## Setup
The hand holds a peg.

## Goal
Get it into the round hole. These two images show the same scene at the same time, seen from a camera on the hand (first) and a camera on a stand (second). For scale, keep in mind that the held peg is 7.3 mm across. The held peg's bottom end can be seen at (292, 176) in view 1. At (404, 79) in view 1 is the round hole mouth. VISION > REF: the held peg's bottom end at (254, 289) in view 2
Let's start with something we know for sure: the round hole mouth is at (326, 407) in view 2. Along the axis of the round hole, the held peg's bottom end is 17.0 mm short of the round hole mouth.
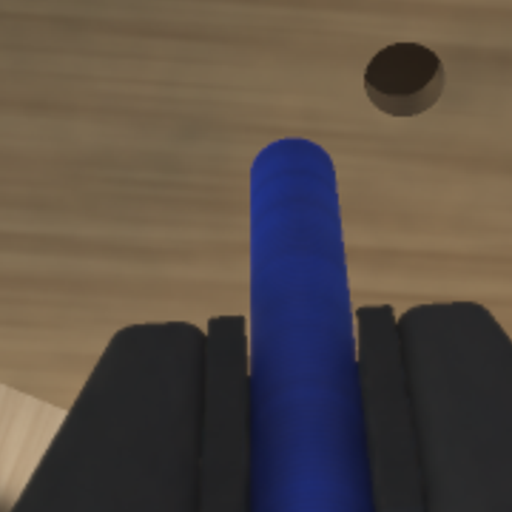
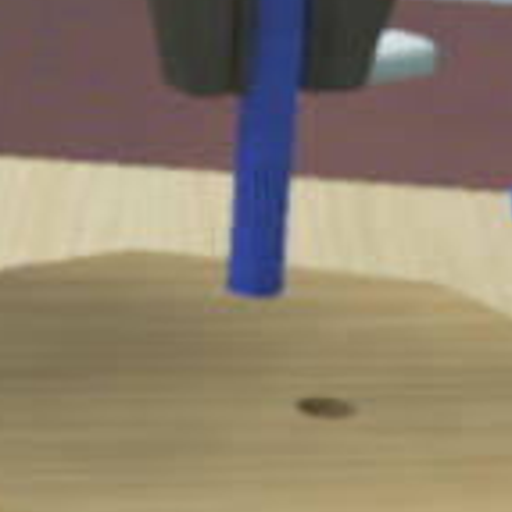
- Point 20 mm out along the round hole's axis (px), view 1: (430, 183)
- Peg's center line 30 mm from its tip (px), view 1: (306, 408)
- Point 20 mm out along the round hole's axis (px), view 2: (337, 262)
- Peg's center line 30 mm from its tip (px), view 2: (270, 64)
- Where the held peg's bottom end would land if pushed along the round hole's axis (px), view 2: (245, 414)
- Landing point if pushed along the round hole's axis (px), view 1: (287, 88)
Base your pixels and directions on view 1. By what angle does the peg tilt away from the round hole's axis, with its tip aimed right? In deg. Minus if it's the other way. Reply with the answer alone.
0
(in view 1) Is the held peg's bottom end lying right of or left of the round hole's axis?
Left
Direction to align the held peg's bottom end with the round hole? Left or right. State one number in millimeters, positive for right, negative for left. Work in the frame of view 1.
11
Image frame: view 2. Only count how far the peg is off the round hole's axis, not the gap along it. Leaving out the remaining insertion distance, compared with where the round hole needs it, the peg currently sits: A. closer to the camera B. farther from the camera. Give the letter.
A
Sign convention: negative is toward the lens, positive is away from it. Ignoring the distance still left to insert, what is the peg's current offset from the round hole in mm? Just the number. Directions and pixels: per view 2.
-5
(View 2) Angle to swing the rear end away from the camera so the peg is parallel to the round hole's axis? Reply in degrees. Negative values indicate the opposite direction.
0
